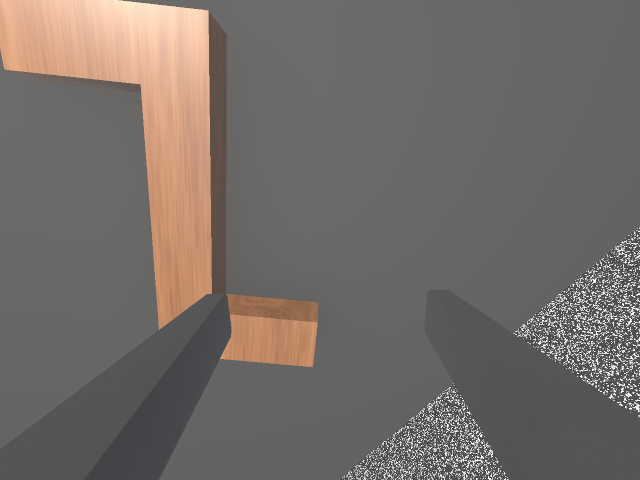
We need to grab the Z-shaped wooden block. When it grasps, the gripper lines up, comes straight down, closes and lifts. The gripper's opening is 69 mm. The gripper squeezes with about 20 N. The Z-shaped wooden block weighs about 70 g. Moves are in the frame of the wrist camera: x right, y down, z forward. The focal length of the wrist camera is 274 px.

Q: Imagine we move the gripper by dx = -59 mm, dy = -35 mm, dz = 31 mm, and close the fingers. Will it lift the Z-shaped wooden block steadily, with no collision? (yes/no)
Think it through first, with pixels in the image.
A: Open fingertips: (123, 220) and (271, 217)
Their height above the table: 7 mm
Way in: clear.
The fingers overlap it by 11 mm from their tips.
Width at the pads: 27 mm
Once gripped, the pads press on it about 5° from head-on.
Weight: about 70 g
Center of mass: (190, 207), 5 mm horizontally from the middle of where it's gripped
The pads can hold that.
Answer: yes
